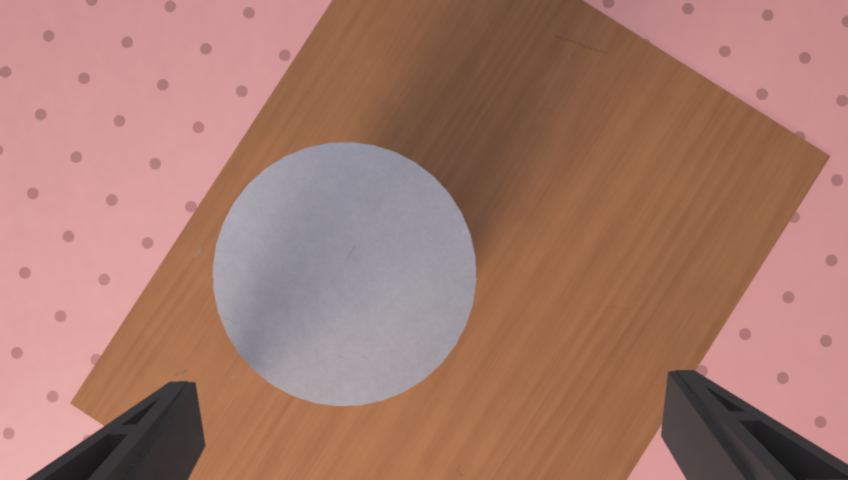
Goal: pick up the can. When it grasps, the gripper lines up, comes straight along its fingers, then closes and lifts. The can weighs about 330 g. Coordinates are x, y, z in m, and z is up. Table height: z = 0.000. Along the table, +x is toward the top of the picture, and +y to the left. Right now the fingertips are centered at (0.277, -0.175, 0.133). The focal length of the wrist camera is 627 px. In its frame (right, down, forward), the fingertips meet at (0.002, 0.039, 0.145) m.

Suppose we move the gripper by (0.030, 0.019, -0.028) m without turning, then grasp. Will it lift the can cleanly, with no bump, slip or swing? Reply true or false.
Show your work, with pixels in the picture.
Open fingertips: (172, 279) and (556, 270)
Their height above the table: 0.104 m
Way in: clear.
The fingers overlap it by 0.022 m from their tips.
Width at the pads: 0.065 m
Once gripped, the pads press on it head-on.
Weight: about 330 g
Center of mass: (367, 268)
The pads can hold that.
Answer: true

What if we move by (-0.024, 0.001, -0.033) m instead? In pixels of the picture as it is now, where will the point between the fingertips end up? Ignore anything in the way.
(426, 464)

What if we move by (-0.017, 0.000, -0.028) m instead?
(431, 447)

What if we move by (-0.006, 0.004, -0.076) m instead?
(418, 373)

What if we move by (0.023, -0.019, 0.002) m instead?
(516, 308)

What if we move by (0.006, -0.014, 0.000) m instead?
(494, 382)

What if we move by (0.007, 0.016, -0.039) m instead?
(376, 352)

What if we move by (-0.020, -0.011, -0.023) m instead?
(471, 464)

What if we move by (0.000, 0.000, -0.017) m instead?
(431, 392)
